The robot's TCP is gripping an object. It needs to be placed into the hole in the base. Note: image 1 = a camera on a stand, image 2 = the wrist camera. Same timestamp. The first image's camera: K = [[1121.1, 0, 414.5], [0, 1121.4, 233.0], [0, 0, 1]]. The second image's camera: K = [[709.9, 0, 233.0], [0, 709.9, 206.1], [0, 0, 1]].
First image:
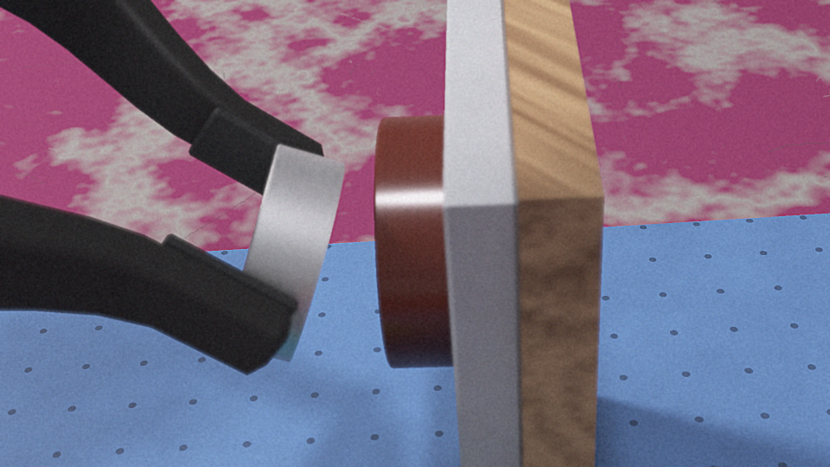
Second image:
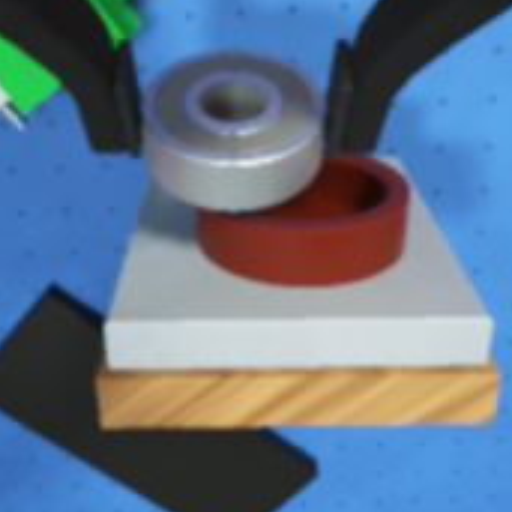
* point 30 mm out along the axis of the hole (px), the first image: (225, 248)
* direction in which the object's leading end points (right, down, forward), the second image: [0.00, 0.69, 0.72]
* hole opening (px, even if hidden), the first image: (387, 242)
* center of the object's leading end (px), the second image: (233, 146)
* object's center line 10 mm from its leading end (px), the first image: (258, 246)
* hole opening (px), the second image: (301, 181)
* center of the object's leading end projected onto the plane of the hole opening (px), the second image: (234, 196)
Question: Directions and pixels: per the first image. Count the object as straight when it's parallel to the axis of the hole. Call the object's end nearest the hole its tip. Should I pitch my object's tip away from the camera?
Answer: No.
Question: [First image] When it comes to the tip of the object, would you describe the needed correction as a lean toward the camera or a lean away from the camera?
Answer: Toward
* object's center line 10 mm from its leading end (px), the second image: (233, 106)
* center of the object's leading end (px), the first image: (316, 261)
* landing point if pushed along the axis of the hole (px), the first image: (379, 259)
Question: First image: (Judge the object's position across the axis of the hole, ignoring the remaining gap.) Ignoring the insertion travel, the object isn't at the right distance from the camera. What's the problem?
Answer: It's too close to the camera.
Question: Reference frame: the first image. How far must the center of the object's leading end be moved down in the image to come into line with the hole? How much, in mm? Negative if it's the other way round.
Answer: -3
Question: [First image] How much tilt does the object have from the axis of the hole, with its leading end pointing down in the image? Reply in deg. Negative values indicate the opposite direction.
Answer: 17
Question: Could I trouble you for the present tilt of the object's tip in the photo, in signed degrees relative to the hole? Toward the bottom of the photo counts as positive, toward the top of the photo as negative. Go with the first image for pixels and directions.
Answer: +17°
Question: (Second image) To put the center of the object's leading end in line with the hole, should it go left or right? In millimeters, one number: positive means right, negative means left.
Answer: 14
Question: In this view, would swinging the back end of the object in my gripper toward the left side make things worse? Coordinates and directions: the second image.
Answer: No
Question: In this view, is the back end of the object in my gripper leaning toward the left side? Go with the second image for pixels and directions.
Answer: No
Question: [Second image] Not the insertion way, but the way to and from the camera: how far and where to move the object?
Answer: 8 mm farther from the camera
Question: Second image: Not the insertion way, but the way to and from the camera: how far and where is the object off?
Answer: 8 mm too close to the camera
